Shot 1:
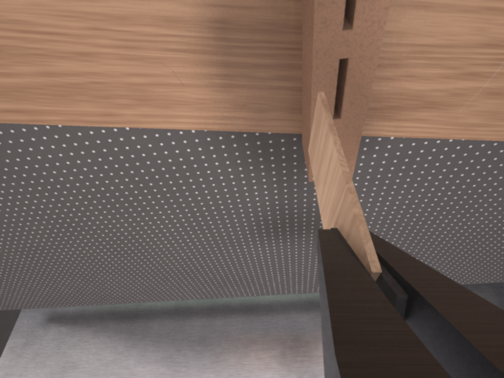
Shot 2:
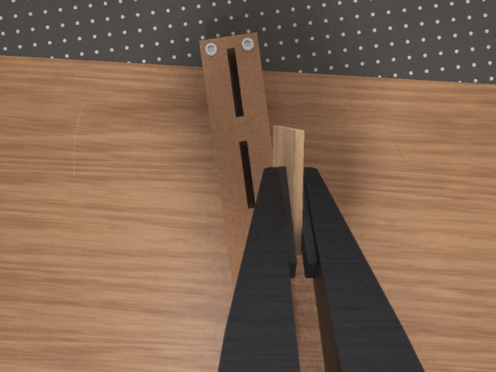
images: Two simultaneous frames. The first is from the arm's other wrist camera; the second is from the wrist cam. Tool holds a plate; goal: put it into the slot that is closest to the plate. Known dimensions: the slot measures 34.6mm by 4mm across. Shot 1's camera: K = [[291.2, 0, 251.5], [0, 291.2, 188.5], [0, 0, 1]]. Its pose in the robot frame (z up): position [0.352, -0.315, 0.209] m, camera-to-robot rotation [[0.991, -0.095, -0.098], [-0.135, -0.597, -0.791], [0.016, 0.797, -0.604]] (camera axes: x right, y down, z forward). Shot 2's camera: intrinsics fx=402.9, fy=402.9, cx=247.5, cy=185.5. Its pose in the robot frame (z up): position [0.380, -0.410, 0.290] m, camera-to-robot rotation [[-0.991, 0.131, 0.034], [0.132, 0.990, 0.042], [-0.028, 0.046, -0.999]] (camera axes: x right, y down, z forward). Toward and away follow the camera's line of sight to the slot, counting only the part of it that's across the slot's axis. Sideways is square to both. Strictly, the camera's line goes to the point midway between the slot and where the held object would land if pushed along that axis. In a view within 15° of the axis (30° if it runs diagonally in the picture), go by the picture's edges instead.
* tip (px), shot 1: (315,123)
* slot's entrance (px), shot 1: (340,92)
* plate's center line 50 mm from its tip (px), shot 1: (334,201)
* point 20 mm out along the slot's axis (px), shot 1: (349,118)
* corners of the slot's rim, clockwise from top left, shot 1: (339,59), (348,58), (340,118), (333,119)
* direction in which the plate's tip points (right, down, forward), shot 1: [0.01, -0.72, 0.69]
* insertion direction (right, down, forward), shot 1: [-0.02, -0.80, 0.60]
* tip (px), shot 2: (275,161)
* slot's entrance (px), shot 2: (247,174)
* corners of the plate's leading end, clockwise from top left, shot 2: (273,125), (278,125), (277,195), (272,195)
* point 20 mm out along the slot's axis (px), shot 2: (246,175)
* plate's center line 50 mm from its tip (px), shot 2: (285,175)
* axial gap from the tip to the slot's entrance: 15.3 mm
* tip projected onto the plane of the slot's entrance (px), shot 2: (274,161)
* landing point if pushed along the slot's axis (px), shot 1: (310,103)
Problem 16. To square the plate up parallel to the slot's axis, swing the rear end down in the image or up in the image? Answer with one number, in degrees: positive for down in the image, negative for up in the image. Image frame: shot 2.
-6.6
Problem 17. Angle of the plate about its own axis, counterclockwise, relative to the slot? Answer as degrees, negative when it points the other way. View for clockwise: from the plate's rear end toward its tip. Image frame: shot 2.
-7.7
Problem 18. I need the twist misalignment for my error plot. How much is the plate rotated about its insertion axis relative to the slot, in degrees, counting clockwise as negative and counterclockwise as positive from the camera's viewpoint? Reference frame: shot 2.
-7.7°
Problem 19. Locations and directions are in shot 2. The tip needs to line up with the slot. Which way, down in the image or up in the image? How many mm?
down, 6.8 mm
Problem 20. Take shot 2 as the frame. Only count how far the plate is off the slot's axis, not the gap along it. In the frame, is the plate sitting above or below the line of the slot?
Above
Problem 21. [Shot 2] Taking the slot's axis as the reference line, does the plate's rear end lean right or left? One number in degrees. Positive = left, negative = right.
-1.6
